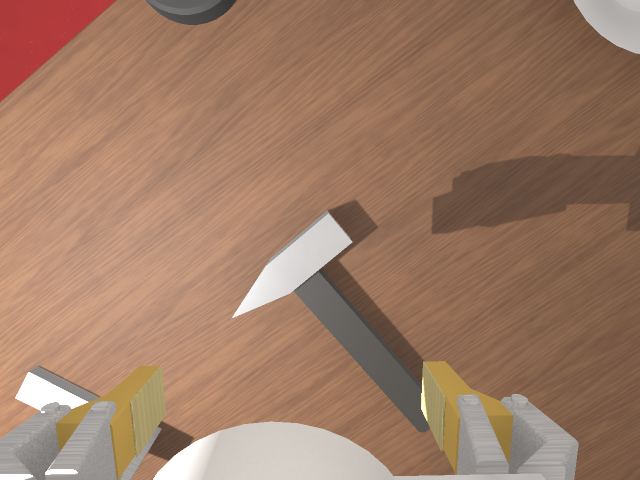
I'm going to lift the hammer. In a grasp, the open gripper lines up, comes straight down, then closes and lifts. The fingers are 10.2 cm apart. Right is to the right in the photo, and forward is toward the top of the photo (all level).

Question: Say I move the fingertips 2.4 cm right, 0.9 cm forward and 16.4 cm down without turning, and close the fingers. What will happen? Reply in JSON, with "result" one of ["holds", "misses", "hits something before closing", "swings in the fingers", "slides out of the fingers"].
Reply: {"result": "hits something before closing"}

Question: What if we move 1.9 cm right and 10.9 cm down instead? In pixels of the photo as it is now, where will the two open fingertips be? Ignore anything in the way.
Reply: [258, 297] and [402, 295]

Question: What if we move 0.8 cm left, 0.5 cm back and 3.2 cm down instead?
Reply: [177, 361] and [385, 357]

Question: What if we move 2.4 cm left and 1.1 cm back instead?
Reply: [106, 415] and [361, 411]

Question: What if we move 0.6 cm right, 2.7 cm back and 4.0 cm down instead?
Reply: [212, 392] and [407, 389]

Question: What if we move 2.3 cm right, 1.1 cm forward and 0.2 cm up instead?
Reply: [221, 367] and [484, 362]

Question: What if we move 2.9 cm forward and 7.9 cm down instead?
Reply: [217, 268] and [385, 266]

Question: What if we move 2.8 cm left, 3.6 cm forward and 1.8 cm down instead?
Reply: [111, 289] and [349, 285]
